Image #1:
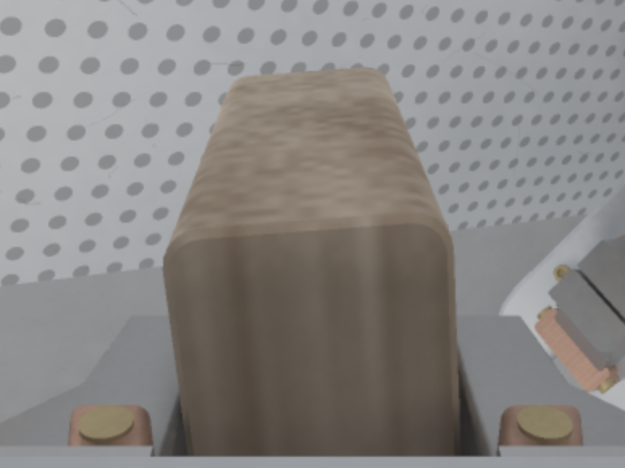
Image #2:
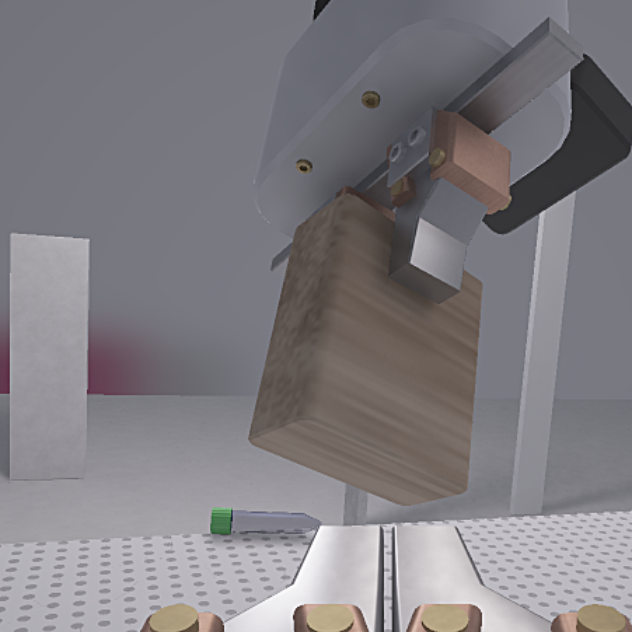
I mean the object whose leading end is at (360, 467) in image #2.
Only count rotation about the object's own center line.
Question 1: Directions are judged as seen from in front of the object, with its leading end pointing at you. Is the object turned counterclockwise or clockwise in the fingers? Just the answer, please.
clockwise

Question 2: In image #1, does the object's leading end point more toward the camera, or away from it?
away
